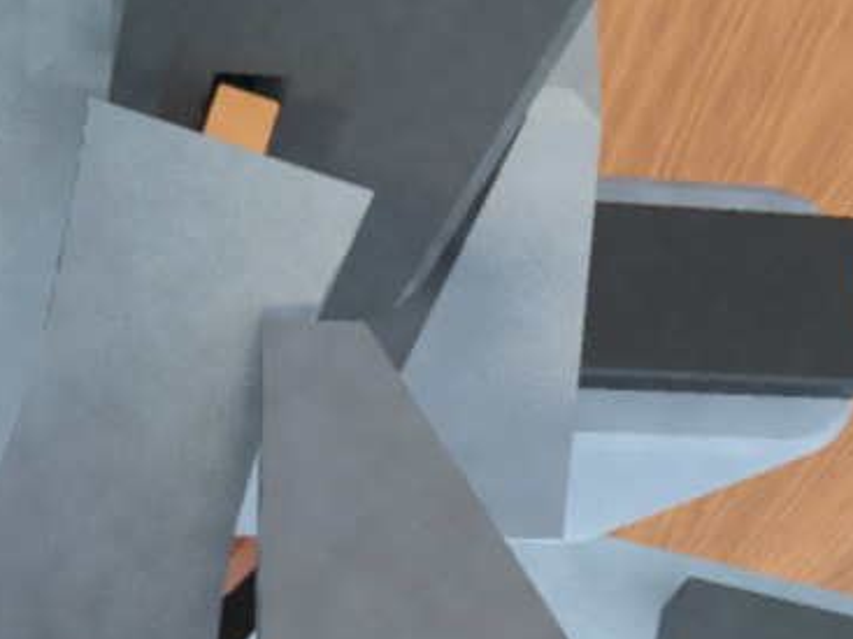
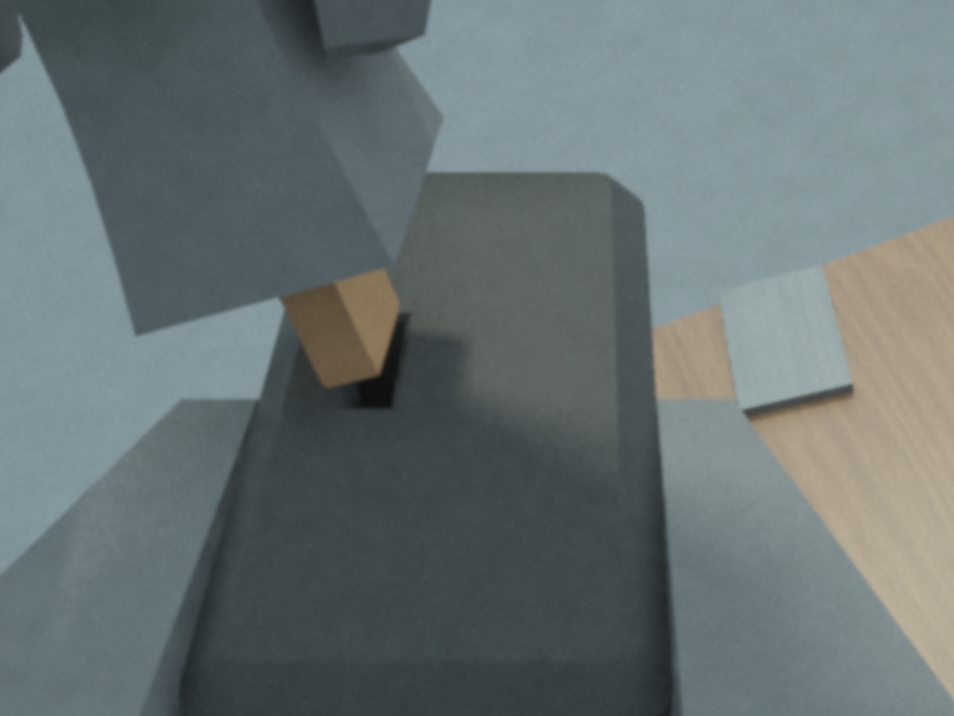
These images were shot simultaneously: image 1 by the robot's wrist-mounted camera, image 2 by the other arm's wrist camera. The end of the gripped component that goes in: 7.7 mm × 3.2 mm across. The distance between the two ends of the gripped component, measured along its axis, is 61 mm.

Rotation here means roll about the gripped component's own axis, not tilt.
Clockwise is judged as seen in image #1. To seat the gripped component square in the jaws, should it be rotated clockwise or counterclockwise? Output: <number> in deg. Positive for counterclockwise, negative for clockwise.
+12
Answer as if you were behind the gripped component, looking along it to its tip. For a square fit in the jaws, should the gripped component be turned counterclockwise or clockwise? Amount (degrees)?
12° counterclockwise
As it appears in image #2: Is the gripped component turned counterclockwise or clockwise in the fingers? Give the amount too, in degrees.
12° clockwise
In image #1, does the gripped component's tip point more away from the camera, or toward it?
away
